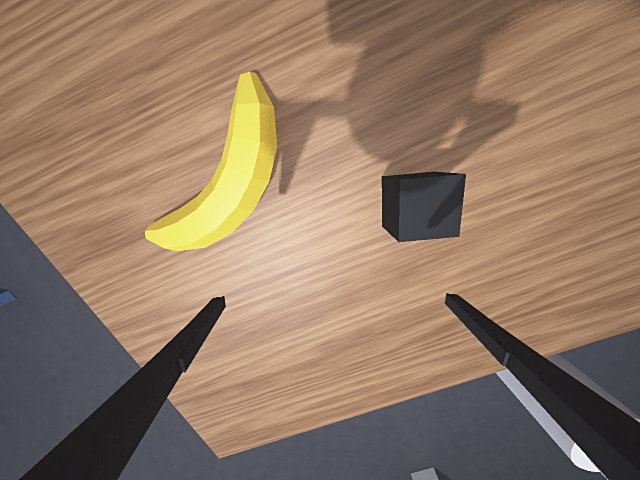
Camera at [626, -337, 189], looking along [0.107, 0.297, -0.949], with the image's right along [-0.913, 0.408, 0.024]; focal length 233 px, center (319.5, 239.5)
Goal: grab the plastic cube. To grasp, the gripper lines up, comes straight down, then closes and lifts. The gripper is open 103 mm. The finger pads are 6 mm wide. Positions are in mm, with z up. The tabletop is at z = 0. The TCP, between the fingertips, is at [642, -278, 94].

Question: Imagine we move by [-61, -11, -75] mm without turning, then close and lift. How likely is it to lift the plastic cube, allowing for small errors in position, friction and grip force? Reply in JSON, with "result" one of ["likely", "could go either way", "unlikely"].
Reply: {"result": "likely"}

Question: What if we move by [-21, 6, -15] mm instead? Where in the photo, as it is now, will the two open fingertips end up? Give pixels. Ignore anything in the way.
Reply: [276, 279] and [470, 277]

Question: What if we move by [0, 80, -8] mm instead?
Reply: [300, 397] and [470, 394]

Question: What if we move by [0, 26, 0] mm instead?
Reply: [253, 342] and [457, 338]

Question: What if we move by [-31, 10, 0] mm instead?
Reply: [295, 293] and [514, 290]
